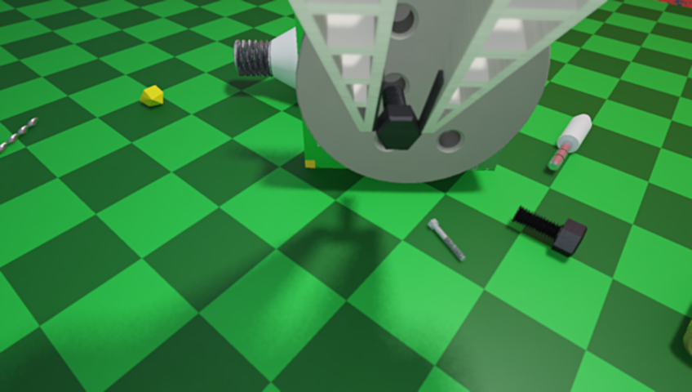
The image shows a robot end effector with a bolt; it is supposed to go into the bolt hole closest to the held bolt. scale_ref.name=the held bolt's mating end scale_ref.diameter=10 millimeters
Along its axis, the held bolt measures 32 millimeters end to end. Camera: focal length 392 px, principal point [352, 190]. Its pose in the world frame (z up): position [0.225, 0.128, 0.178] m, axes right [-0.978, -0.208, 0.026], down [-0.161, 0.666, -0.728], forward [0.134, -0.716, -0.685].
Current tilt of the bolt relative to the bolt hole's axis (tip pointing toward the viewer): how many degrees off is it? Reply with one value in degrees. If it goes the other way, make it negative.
0.0

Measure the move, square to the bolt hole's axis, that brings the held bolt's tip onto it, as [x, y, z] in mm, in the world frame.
[-0.9, -0.2, 0.0]

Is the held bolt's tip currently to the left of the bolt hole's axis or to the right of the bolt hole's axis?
left

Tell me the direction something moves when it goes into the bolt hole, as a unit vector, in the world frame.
[0.21, -0.98, 0.00]
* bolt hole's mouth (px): [393, 87]
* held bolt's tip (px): [392, 94]
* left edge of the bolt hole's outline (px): [381, 89]
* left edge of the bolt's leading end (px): [382, 96]
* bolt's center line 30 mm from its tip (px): [398, 133]
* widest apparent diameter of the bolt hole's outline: 25 px
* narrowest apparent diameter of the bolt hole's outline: 22 px
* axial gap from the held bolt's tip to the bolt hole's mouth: 6 mm
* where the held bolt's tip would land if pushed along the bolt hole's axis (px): [391, 87]
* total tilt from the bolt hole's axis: 0.0°
